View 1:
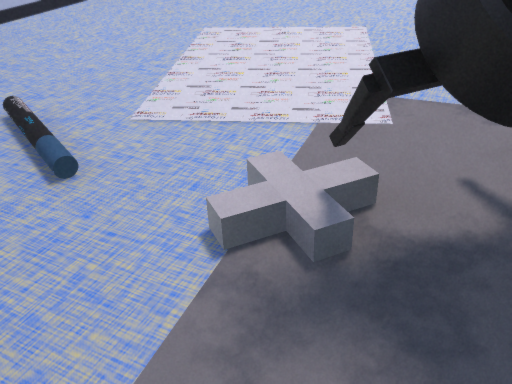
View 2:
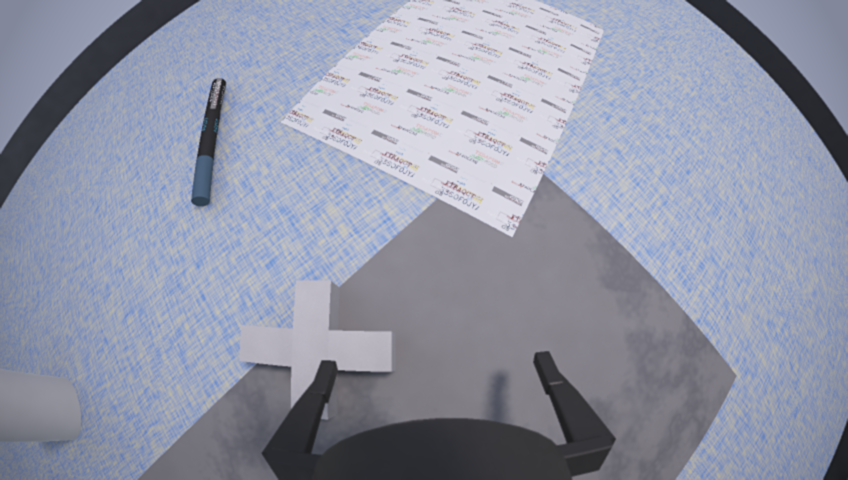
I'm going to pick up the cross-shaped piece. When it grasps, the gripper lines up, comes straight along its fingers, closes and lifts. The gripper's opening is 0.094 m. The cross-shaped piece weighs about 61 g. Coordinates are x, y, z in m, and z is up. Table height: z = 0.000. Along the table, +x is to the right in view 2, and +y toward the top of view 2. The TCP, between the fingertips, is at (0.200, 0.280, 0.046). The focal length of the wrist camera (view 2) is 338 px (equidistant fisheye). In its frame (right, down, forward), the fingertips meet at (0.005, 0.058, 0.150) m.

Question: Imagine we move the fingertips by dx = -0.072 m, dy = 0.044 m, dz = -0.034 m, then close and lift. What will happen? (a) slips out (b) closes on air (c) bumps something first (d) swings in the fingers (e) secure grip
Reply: e
